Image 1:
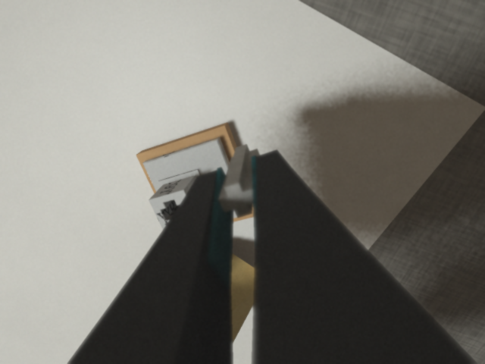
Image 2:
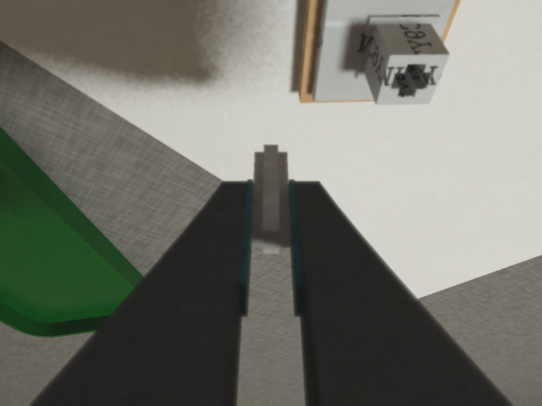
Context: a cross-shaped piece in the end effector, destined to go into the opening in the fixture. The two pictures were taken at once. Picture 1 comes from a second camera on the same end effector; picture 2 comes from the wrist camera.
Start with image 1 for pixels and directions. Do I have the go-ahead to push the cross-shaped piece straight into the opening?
Not yet. Swing the cross-shaped piece's back end 5 degrees to the left and 2 degrees toward the top of the picture, pivoting on its tip. Move the cross-shaped piece 31 mm to the left and 29 mm toward the bottom of the picture. Then guide it straight in.

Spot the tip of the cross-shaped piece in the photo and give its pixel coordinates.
[246, 158]

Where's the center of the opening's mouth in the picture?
[173, 212]

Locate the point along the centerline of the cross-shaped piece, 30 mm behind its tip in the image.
[238, 200]

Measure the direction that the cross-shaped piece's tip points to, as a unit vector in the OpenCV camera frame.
[0.08, -0.42, 0.91]

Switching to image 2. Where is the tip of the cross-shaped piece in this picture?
[270, 157]

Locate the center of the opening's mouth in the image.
[411, 81]

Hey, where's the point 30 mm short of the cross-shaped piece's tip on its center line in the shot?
[270, 242]

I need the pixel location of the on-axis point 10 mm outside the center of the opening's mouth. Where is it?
[421, 103]

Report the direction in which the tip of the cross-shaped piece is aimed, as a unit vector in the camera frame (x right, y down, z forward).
[0.00, -0.74, 0.67]

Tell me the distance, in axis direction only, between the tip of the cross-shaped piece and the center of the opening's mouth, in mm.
12 mm

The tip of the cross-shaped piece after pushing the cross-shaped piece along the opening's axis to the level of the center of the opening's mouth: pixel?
[268, 129]

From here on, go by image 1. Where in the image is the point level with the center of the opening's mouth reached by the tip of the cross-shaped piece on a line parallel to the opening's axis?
[251, 147]
